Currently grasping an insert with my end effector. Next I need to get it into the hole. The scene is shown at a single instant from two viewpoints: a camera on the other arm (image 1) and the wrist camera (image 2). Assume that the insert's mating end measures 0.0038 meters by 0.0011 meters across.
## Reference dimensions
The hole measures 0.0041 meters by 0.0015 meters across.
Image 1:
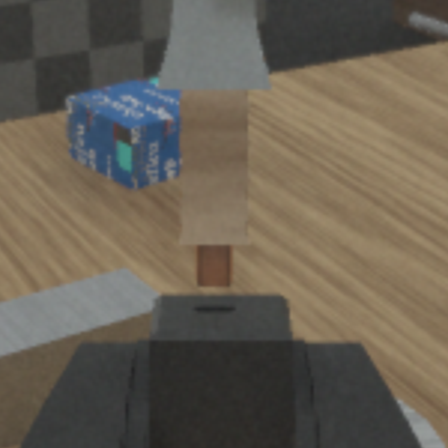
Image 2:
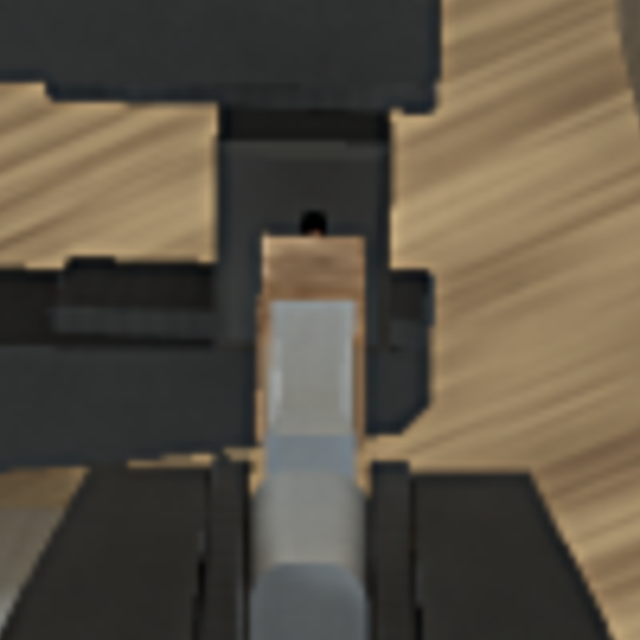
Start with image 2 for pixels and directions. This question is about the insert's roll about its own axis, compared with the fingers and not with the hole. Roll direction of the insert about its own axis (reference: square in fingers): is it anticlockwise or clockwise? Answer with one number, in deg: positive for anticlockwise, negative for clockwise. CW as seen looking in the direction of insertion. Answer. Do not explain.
0
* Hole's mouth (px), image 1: x=214, y=308
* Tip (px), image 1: x=214, y=285
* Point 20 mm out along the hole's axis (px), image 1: x=214, y=120
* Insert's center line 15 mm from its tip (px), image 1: x=214, y=144
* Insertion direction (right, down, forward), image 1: [0.00, 0.98, 0.18]
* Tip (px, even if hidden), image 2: x=313, y=257
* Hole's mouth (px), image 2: x=313, y=242
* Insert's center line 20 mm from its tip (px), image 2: x=311, y=388
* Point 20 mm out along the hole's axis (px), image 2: x=311, y=370
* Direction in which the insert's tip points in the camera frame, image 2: [0.04, -0.23, 0.97]
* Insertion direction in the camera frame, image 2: [0.04, -0.23, 0.97]
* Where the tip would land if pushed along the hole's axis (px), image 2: x=313, y=242
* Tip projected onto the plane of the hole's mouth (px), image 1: x=214, y=308
